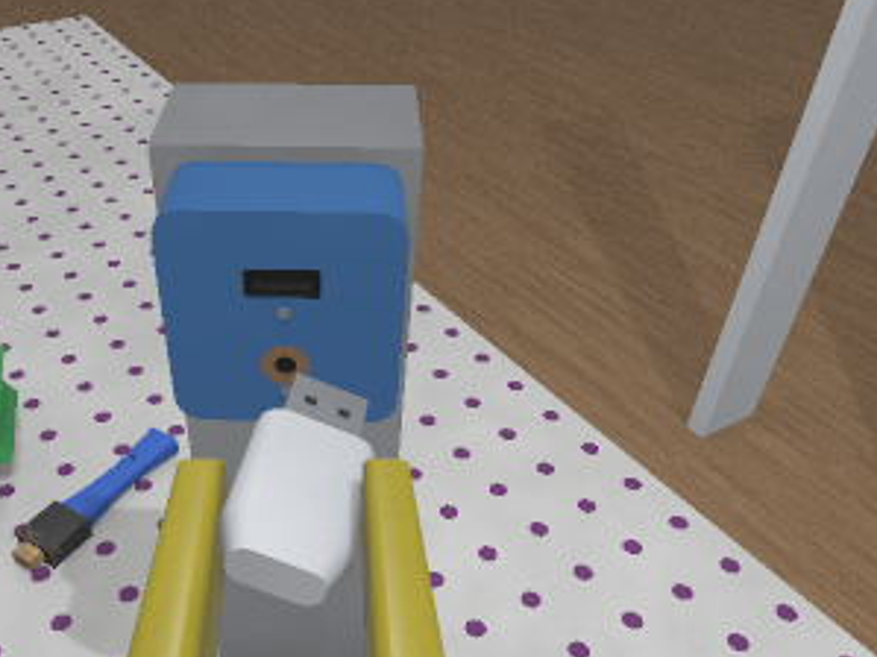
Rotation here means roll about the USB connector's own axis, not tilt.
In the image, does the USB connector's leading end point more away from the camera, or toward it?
away
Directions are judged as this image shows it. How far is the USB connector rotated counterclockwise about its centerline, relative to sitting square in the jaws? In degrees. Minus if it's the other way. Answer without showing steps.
-19
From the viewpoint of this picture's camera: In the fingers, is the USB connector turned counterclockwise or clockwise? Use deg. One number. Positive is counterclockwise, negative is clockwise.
-19
